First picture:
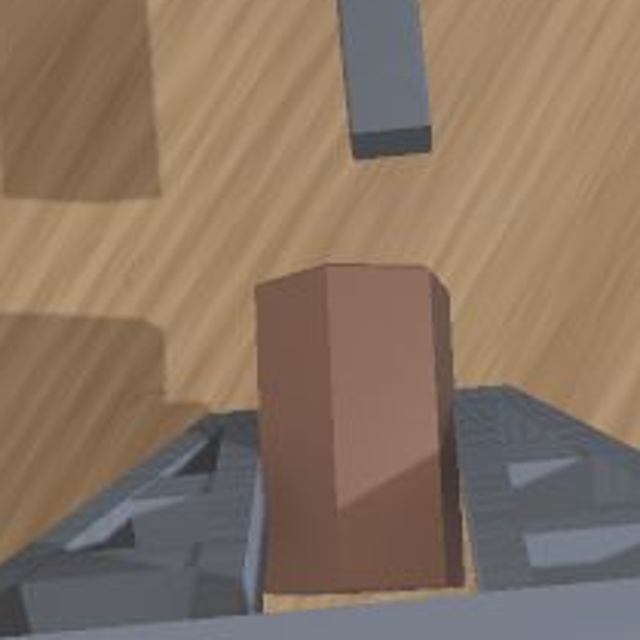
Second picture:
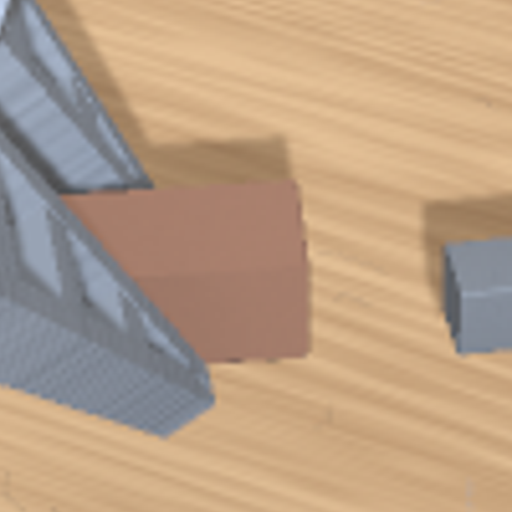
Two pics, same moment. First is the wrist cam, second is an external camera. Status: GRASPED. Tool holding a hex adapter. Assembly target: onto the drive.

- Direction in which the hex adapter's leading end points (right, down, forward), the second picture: [0.99, -0.04, 0.12]

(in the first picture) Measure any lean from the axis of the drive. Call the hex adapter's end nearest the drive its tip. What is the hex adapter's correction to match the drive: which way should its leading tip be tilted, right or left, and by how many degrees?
Left, 3 degrees
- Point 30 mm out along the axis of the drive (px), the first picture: (429, 524)
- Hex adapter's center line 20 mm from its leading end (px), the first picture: (365, 547)
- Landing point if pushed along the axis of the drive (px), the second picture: (441, 255)
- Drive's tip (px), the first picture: (391, 143)
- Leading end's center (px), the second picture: (298, 269)

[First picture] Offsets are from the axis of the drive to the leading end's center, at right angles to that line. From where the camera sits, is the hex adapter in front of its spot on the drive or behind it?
in front
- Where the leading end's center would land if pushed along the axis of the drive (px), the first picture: (340, 144)
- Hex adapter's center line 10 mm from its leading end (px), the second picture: (171, 278)
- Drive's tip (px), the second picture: (451, 299)

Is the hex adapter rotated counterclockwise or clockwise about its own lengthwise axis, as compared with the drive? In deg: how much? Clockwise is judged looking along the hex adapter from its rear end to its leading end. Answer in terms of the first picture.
Clockwise, 19°

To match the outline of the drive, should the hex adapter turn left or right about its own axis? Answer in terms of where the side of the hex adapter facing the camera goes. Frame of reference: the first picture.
Left
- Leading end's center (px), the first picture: (353, 285)

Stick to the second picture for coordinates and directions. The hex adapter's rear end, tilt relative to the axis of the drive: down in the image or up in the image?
Up
